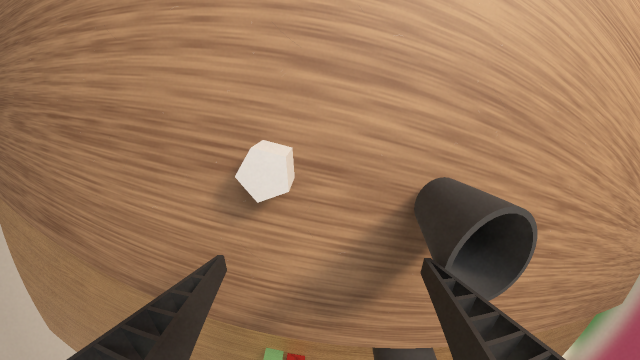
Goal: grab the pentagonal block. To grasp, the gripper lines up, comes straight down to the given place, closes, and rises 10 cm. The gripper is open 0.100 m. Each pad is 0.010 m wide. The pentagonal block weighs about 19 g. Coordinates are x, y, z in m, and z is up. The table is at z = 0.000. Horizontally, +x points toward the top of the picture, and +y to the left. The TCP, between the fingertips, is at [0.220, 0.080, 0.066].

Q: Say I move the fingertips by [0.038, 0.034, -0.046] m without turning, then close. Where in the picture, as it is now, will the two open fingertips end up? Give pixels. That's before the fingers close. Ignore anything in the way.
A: [195, 168] and [351, 169]

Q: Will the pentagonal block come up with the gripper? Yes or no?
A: Yes

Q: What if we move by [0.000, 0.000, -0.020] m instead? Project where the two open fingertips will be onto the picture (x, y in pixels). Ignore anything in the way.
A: [237, 243] and [411, 245]

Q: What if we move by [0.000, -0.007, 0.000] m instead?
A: [237, 264] and [434, 264]

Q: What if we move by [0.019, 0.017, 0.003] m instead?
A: [185, 232] and [397, 239]
